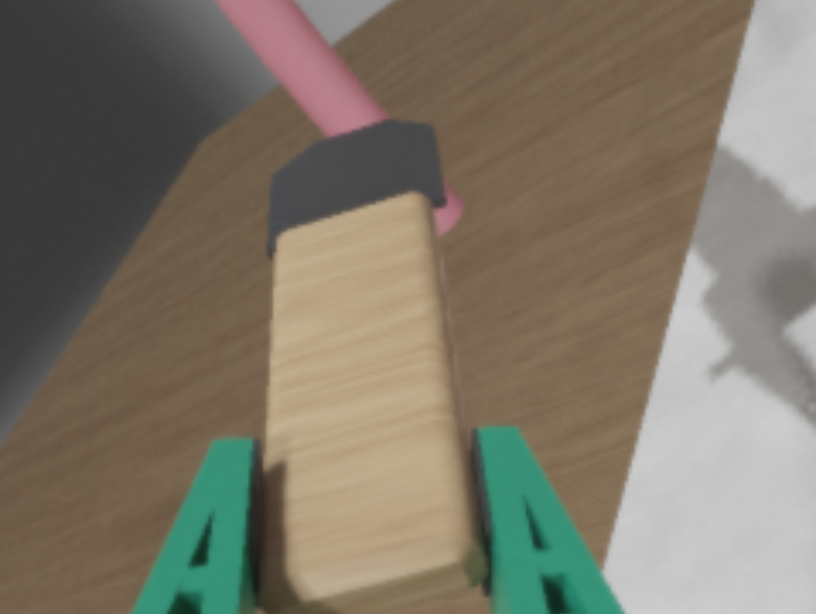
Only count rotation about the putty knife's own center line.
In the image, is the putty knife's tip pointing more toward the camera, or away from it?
Away

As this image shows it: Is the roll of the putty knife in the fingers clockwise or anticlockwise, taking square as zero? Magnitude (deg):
Anticlockwise, 17 degrees

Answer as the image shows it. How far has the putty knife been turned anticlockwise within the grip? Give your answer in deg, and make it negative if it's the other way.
17

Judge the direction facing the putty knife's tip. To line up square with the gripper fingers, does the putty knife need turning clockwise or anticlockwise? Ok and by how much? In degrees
Anticlockwise, 17 degrees
